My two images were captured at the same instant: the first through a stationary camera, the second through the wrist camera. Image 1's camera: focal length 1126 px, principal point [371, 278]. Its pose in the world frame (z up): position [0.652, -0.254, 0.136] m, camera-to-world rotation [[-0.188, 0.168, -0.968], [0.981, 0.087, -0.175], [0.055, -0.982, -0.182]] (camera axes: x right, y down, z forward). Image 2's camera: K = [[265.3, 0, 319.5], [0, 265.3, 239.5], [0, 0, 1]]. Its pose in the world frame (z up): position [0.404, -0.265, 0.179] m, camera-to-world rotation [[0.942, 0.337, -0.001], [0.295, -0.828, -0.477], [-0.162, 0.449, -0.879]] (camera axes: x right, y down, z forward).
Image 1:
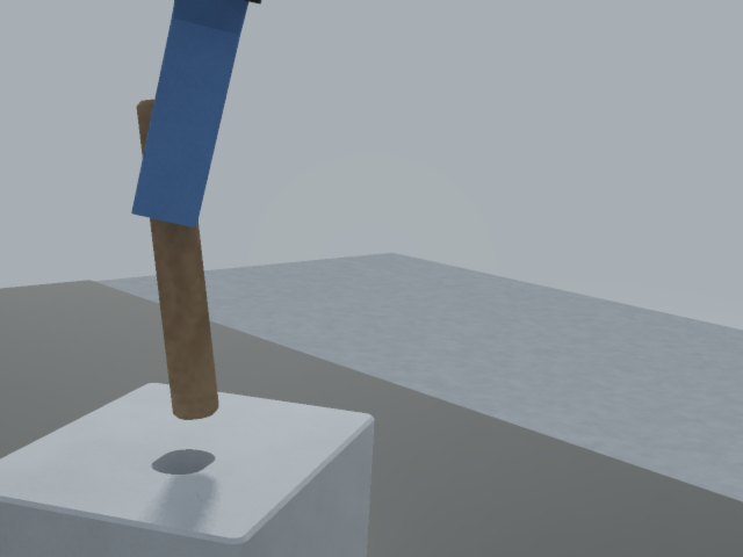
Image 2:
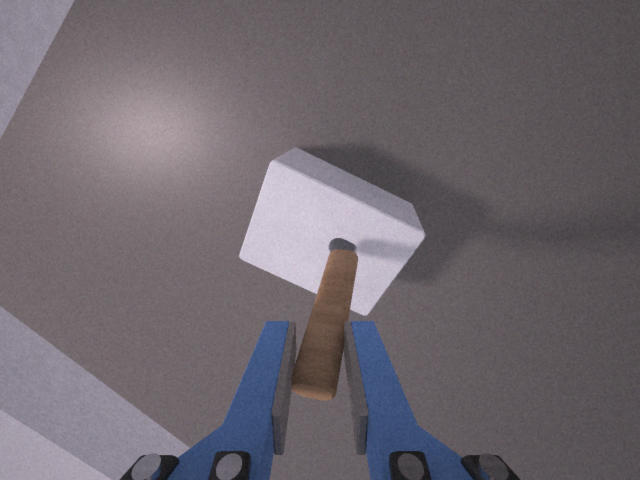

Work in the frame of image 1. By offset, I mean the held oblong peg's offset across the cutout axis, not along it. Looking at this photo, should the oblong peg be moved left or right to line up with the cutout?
It should be moved left.
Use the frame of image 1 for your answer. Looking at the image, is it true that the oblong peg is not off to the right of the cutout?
No
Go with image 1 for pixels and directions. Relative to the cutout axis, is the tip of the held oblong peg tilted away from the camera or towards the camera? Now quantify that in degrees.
3.6 deg towards
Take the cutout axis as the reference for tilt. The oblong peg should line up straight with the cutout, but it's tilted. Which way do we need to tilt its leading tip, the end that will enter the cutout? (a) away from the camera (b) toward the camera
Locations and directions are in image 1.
a
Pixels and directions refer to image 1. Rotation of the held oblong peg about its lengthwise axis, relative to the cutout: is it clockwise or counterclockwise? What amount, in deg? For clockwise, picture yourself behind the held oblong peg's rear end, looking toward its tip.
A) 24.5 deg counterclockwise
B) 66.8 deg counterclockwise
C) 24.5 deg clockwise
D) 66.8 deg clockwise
A
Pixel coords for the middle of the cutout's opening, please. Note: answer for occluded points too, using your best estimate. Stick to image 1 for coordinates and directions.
[183, 461]
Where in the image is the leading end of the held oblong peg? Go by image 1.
[196, 412]
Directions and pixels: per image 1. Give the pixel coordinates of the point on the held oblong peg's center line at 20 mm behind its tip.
[186, 325]
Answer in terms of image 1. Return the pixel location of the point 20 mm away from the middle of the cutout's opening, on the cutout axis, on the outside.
[186, 376]
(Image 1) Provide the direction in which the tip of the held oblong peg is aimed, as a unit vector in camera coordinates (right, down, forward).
[0.09, 0.99, 0.14]
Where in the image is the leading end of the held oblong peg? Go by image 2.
[343, 256]
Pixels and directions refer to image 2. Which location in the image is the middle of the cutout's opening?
[343, 249]
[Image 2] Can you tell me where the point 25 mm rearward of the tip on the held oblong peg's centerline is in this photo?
[335, 290]
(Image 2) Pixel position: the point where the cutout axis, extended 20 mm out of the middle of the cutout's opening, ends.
[339, 268]
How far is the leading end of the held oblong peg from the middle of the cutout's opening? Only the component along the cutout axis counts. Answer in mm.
12.2 mm
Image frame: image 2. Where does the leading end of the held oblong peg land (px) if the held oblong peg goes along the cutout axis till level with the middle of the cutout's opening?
[345, 245]
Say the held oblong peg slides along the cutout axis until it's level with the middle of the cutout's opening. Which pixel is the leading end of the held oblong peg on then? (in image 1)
[195, 463]
